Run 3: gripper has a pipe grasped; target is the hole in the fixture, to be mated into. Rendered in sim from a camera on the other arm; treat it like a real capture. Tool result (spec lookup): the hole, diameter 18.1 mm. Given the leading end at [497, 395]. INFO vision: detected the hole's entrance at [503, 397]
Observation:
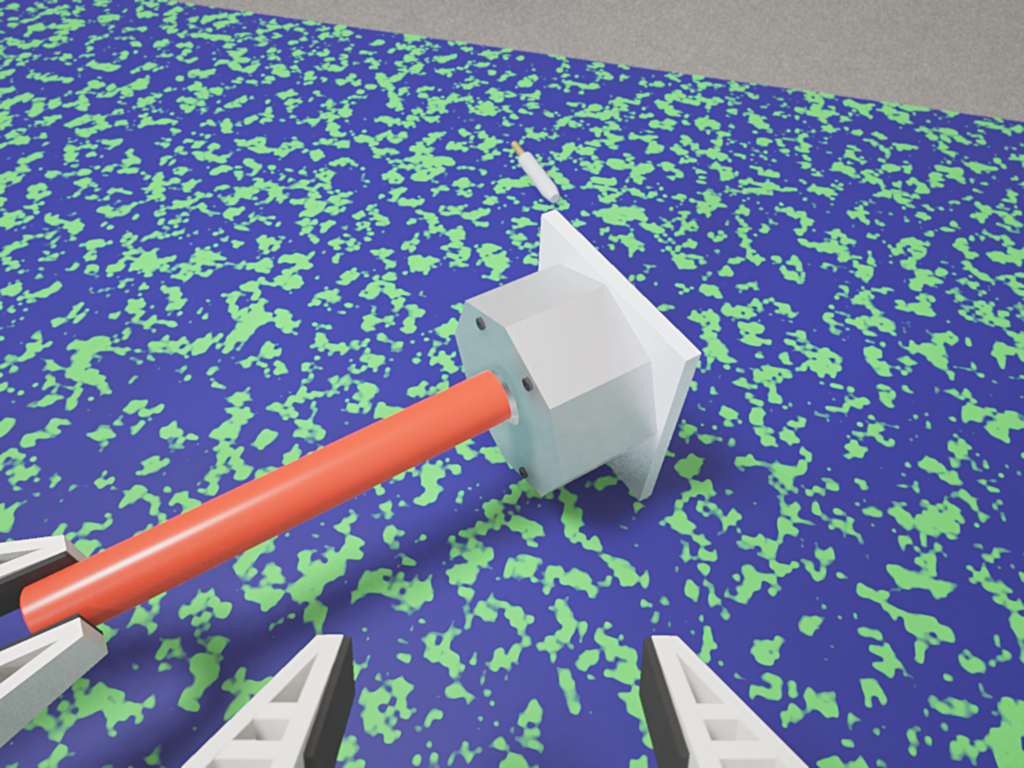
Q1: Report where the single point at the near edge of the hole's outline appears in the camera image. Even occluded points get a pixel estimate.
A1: [510, 394]
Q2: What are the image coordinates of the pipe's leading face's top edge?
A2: [485, 370]
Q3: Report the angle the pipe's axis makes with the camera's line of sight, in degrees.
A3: 74 degrees
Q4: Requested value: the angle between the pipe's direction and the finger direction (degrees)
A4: 3 degrees
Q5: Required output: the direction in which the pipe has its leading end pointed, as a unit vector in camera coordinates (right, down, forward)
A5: [0.86, -0.42, 0.30]
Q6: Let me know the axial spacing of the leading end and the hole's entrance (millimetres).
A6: 7 mm
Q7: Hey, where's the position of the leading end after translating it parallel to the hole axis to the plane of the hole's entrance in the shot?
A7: [516, 386]
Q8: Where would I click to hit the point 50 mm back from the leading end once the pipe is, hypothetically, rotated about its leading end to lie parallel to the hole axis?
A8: [354, 461]
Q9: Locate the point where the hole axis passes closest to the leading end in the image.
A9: [485, 406]
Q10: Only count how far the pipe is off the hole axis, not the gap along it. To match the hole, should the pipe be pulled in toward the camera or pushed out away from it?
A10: Pushed out
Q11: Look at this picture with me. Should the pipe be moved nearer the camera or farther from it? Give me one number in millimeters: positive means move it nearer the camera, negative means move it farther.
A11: -18 mm
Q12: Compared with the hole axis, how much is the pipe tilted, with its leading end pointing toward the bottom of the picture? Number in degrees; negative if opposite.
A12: -1
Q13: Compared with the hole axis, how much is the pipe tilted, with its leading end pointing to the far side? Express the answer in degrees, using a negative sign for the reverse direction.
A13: -1
